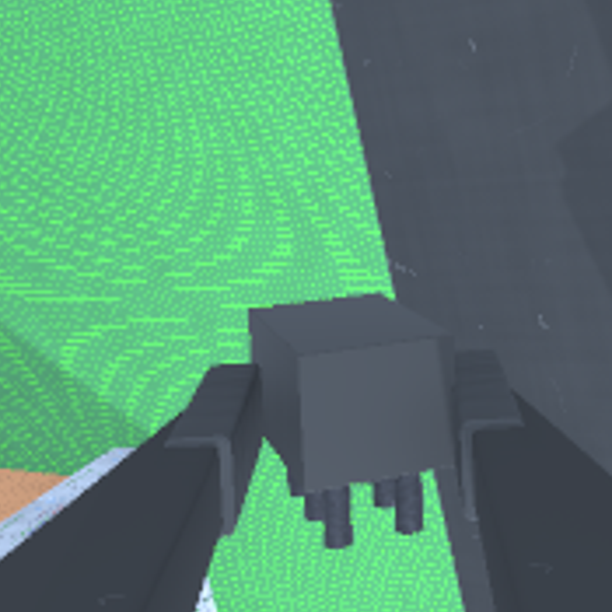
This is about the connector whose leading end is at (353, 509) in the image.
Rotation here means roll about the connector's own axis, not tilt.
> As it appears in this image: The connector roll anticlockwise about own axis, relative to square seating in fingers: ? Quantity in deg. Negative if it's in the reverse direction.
18

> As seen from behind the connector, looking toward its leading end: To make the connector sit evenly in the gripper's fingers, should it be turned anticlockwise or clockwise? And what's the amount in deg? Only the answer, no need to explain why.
18 degrees clockwise

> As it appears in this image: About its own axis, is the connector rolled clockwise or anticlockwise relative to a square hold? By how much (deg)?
18 degrees anticlockwise
